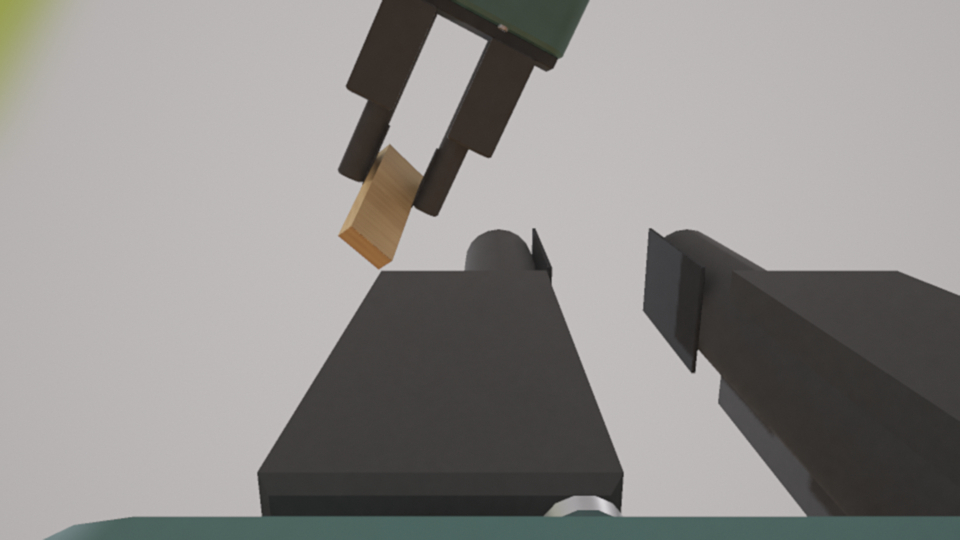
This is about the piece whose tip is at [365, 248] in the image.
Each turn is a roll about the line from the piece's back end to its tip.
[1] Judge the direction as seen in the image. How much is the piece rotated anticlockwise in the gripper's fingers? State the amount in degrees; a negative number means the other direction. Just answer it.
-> -23
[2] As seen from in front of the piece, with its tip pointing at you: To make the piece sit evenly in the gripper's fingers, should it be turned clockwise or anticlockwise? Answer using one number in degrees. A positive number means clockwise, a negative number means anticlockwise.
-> -23
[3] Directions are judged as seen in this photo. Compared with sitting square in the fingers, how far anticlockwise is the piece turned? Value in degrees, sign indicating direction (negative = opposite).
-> -23
